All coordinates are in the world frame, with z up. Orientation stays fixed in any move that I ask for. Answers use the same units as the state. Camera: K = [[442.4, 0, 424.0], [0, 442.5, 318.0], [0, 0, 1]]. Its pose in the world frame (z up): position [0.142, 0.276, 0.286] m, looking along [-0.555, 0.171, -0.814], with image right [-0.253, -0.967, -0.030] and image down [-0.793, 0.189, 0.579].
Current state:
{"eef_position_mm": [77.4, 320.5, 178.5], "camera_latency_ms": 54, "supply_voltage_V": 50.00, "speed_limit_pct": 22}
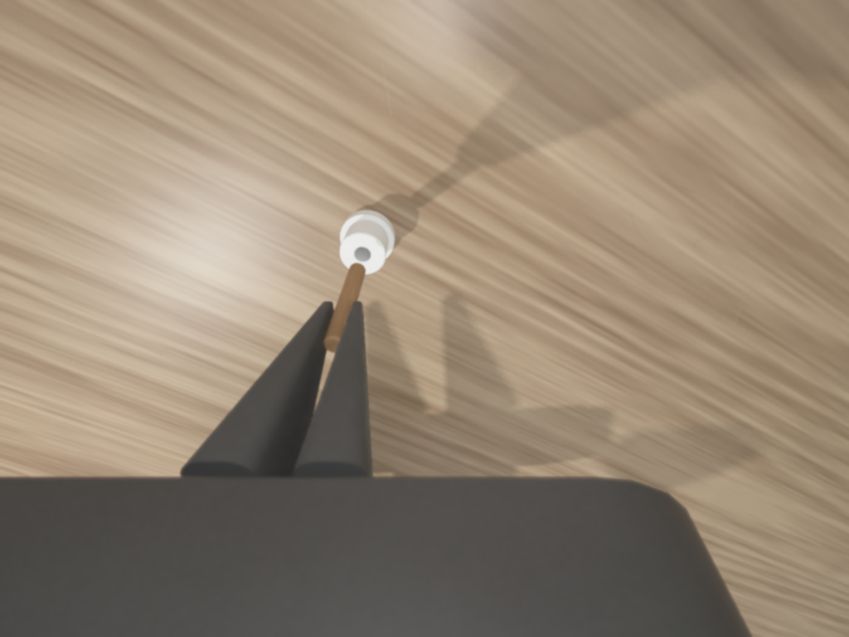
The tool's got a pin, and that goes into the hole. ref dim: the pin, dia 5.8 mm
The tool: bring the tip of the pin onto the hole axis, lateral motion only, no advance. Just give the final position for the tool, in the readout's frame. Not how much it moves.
[77.4, 320.4, 178.5]
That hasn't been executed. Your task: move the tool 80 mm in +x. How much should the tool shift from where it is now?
[80.0, 0.0, 0.0]
